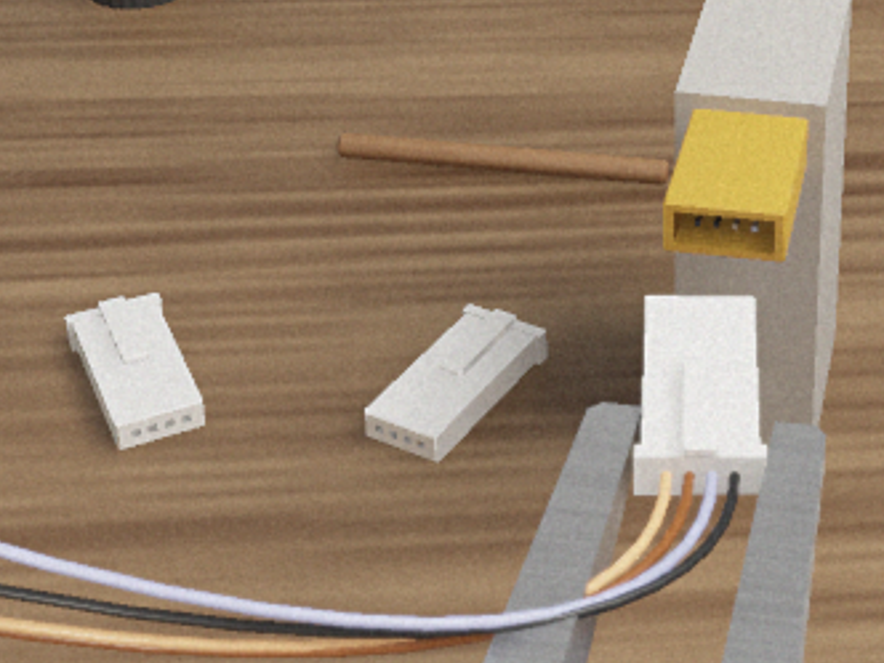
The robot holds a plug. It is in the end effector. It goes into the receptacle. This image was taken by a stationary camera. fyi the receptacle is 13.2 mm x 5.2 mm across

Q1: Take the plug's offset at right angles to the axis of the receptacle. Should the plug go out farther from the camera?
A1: Yes
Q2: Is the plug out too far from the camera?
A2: No
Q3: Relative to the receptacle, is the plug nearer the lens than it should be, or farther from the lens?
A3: Nearer
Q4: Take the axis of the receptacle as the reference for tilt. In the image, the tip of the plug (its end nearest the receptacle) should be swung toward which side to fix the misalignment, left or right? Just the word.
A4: right
